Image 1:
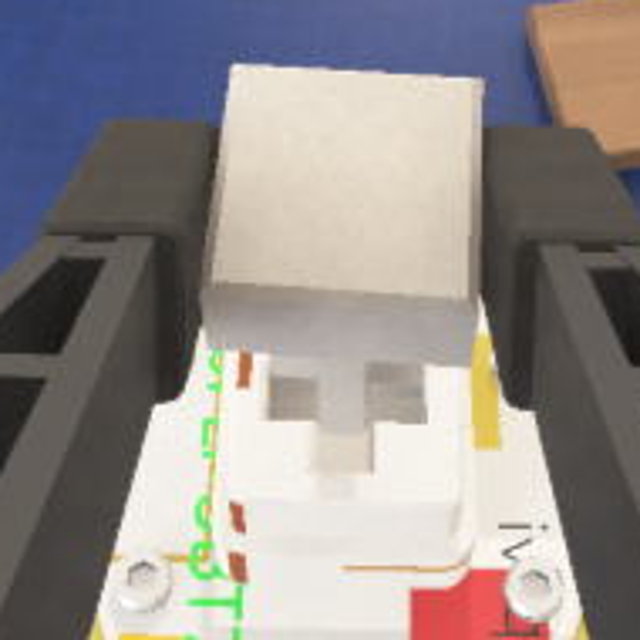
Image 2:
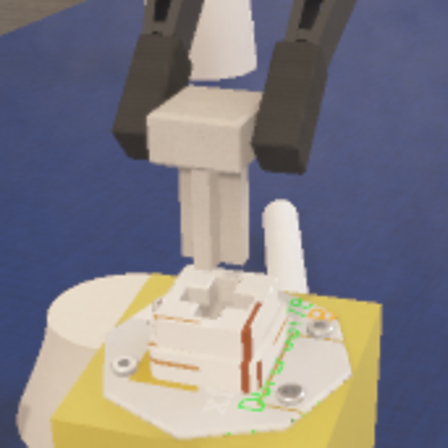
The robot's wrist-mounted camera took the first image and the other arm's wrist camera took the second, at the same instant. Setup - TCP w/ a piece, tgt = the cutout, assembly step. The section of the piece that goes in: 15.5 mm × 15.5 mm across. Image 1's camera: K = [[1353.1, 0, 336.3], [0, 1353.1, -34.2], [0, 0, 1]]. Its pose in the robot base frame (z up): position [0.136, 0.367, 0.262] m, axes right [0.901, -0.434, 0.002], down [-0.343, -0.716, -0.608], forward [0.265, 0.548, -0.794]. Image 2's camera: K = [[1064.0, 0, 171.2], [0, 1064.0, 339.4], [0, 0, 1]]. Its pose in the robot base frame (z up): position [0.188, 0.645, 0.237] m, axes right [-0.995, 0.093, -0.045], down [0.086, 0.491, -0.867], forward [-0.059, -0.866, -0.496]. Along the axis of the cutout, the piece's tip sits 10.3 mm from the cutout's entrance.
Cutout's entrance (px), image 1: (346, 391)
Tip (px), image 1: (347, 360)
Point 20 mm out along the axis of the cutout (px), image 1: (348, 295)
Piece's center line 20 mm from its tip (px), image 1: (347, 275)
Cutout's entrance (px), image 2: (216, 296)
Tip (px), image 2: (215, 256)
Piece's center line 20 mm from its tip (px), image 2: (213, 179)
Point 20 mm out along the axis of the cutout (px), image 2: (210, 225)
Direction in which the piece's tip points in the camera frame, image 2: [0.04, 0.86, 0.51]
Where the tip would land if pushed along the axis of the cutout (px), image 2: (218, 292)
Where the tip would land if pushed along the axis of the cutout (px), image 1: (346, 407)

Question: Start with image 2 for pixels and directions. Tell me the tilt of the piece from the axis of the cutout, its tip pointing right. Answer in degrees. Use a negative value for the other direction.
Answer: -2.6

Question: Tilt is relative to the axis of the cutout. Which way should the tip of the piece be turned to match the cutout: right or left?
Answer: Right

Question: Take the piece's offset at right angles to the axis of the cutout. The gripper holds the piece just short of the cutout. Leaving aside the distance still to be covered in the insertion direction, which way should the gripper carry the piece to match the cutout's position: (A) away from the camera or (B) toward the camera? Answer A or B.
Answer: B

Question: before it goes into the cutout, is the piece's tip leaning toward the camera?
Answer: yes

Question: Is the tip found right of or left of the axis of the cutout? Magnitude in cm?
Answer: 0.1 cm right

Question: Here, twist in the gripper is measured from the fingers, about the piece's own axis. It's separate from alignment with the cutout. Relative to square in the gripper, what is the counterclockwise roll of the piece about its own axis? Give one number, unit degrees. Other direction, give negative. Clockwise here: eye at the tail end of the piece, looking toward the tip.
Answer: -3.3

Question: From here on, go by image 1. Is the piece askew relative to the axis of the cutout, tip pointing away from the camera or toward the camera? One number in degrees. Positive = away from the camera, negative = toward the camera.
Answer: +6.0

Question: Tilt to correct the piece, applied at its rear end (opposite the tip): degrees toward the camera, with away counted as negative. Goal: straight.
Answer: -6.0°
